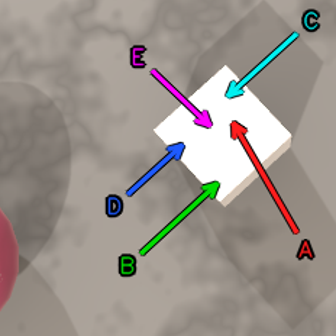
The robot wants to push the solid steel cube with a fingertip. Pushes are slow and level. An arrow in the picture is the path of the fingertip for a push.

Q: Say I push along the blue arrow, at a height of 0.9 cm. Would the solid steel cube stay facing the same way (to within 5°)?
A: No
